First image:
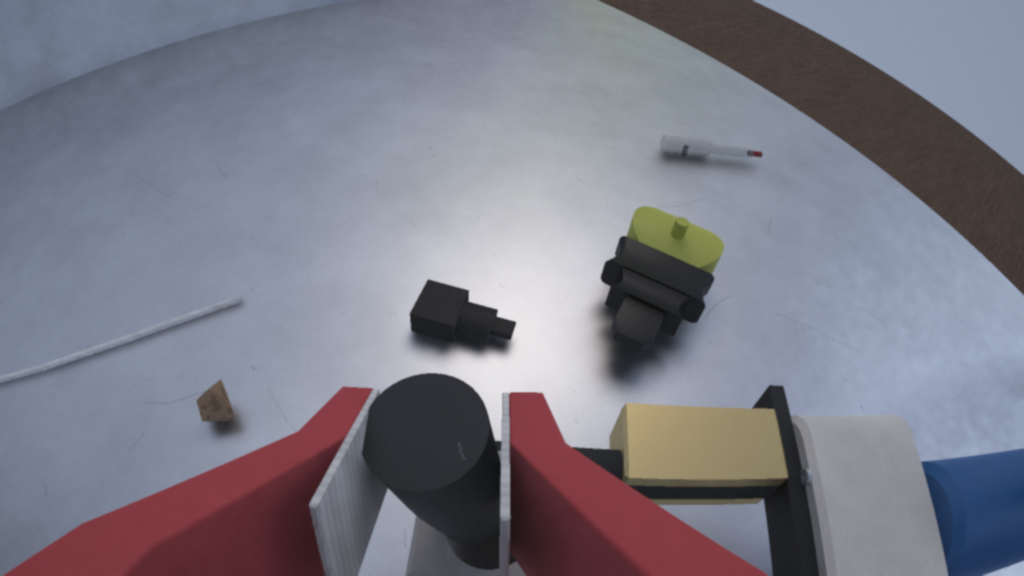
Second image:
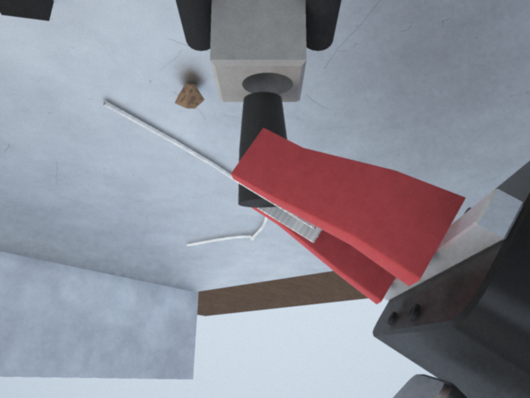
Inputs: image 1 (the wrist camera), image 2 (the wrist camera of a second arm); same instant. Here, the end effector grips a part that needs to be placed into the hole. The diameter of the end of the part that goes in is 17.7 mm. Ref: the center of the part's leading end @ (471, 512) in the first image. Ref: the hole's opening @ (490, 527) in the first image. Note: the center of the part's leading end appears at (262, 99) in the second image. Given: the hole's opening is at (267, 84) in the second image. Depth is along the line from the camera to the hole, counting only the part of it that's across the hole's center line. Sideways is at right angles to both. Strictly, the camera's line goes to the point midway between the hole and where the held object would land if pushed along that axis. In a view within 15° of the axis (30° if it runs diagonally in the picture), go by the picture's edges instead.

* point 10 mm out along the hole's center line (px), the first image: (483, 512)
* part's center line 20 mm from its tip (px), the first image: (450, 477)
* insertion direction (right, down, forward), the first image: [0.10, 0.70, 0.71]
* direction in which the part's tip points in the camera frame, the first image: [0.13, 0.68, 0.72]
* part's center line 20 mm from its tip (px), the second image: (263, 152)
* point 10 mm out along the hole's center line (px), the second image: (267, 110)
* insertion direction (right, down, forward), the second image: [0.00, -0.98, 0.21]
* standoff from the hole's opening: 4 mm
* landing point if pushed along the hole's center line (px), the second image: (262, 88)
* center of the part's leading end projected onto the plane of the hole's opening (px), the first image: (474, 518)
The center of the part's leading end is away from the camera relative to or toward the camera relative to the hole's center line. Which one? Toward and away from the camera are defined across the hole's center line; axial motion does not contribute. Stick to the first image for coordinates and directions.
away
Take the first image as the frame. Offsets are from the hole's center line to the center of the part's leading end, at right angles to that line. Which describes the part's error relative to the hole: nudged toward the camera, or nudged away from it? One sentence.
It's nudged away from the camera.
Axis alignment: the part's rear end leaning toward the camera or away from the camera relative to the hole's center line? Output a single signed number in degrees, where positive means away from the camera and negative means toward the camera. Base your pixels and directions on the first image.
0
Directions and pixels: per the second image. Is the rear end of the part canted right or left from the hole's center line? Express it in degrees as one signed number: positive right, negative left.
+1
